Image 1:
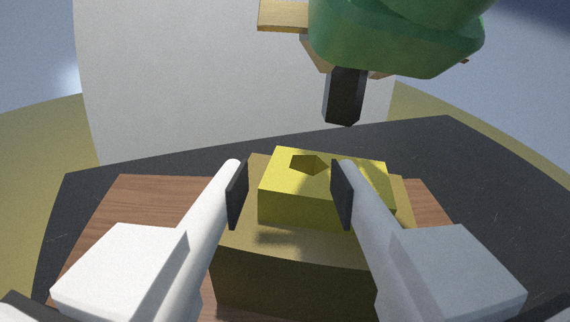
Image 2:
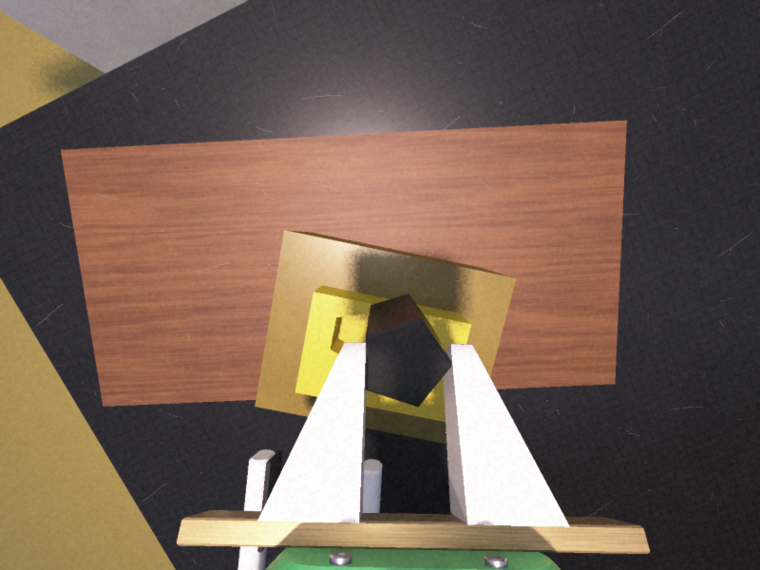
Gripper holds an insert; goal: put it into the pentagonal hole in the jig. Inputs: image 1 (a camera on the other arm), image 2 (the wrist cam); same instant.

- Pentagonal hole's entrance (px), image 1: [308, 163]
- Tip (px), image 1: [339, 119]
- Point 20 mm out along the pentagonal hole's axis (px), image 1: [311, 139]
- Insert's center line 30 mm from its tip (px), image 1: [345, 80]
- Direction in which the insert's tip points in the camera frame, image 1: [-0.07, 0.85, 0.52]
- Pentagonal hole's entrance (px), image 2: [355, 338]
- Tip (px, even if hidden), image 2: [397, 324]
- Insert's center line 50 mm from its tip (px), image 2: [404, 363]
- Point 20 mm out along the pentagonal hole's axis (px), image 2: [352, 349]
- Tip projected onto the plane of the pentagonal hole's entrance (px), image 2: [395, 310]
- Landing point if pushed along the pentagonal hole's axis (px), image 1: [333, 154]
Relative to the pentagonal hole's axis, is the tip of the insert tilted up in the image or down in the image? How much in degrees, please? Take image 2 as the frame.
0.0 degrees
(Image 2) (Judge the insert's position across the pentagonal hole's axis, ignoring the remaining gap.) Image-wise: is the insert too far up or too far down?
Too far up
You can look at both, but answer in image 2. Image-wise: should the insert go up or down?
Down
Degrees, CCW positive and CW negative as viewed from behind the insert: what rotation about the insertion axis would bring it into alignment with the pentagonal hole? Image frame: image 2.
-10.8°
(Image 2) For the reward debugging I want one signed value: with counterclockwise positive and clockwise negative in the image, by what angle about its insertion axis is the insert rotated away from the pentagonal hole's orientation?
10.8°
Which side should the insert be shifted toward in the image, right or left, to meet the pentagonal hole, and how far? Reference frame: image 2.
Left, 21.7 mm
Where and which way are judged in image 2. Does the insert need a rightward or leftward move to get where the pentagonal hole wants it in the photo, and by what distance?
Leftward, 21.7 mm
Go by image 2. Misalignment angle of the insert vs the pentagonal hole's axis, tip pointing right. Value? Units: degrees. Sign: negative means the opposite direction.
0.0
